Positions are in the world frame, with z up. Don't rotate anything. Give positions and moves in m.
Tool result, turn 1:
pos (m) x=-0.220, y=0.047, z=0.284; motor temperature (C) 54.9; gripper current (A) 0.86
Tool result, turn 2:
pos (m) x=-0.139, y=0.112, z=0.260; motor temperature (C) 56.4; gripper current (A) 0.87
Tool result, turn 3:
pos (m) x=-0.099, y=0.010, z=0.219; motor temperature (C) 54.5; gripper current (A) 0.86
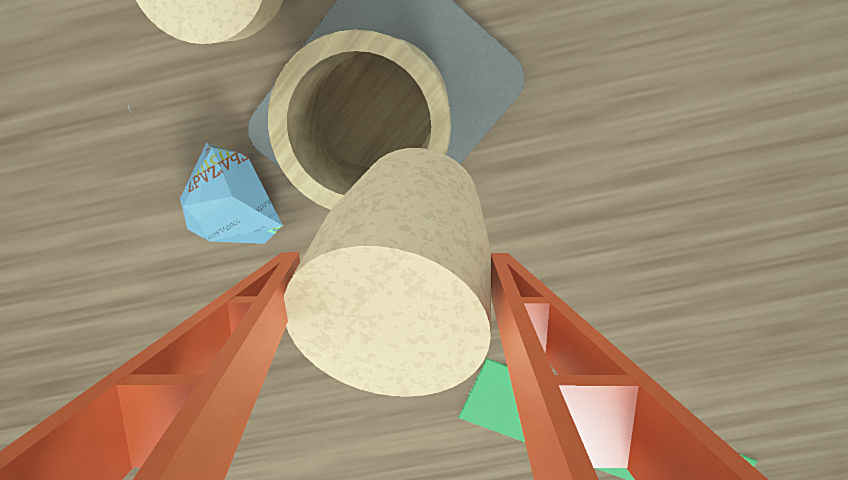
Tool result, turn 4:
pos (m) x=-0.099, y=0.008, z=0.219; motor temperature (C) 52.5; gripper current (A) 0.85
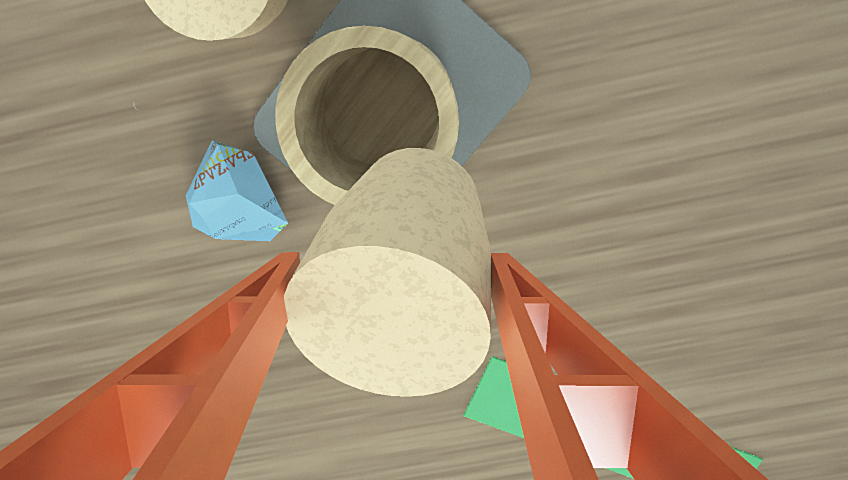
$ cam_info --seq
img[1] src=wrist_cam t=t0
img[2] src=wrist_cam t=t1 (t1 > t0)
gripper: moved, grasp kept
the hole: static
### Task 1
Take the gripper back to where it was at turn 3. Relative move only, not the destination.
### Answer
x=0.000, y=0.002, z=0.000
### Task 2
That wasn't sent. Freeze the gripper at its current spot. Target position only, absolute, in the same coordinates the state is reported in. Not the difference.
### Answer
x=-0.099, y=0.008, z=0.219
